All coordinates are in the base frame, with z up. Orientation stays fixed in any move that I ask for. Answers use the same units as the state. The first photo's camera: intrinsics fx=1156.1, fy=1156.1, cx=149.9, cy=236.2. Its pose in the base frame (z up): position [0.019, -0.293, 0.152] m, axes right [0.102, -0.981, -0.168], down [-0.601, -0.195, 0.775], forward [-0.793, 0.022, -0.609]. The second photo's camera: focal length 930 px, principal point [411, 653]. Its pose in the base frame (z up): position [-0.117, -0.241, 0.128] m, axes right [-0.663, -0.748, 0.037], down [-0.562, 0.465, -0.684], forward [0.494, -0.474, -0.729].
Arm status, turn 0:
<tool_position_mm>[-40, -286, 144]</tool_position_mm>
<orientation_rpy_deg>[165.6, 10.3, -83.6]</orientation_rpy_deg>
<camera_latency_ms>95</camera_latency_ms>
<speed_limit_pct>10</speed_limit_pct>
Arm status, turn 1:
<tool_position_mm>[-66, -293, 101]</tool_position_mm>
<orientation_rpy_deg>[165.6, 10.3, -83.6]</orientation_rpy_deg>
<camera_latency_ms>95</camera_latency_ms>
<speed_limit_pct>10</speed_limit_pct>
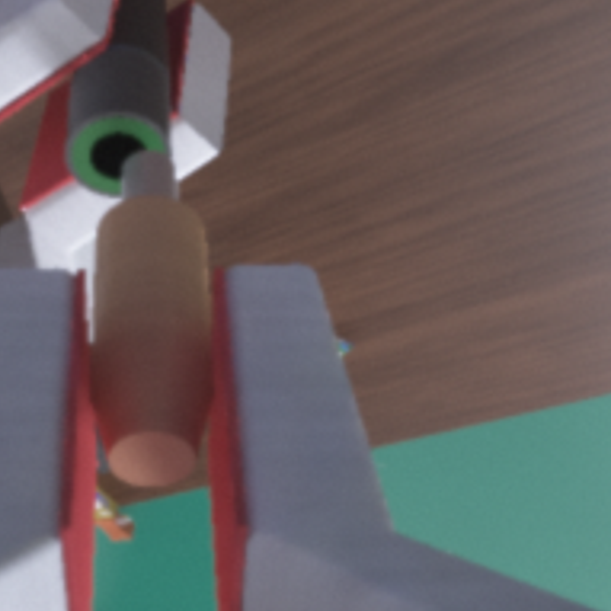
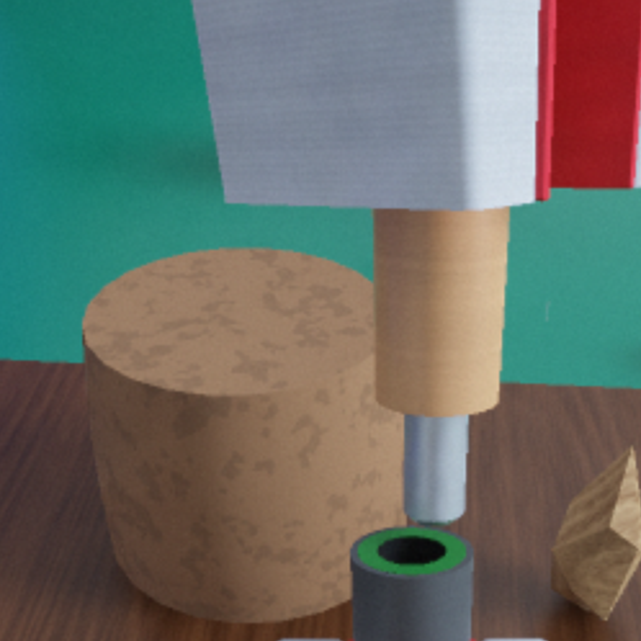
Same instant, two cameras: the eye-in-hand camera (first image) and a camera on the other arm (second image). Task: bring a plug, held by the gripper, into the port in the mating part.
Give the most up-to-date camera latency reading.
95 ms
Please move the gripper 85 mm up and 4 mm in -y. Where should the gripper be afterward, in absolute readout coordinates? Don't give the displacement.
[-66, -297, 186]
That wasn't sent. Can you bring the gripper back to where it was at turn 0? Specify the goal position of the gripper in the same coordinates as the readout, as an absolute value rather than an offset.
[-40, -286, 144]
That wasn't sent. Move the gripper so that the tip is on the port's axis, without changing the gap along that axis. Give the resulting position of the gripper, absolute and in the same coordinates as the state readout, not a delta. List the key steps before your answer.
Now at [-66, -293, 101]
Move by [0, 3, 1]
x: -66 + 0 = -66
y: -293 + 3 = -290
z: 101 + 1 = 102
Answer: [-66, -290, 102]
